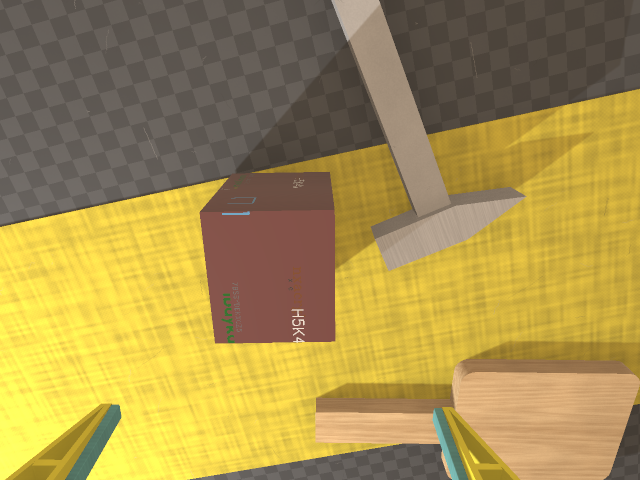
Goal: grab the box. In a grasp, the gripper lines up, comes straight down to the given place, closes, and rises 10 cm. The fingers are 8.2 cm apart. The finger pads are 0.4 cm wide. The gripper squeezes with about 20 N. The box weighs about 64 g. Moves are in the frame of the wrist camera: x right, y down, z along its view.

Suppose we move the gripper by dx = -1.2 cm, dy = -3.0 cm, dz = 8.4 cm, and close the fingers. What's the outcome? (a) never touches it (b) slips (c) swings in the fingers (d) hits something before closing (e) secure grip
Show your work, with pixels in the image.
Open fingertips: (177, 271) and (358, 274)
Their height above the table: 6.4 cm
Way in: clear.
The fingers overlap it by 1.1 cm from their tips.
Width at the pads: 5.4 cm
Once gripped, the pads press on it head-on.
Weight: about 64 g
Center of mass: (278, 248), 0.4 cm horizontally from the middle of where it's gripped
The pads can hold that.
Answer: e

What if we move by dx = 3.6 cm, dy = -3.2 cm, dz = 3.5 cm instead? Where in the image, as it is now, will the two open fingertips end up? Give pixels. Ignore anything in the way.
(273, 276) and (511, 280)
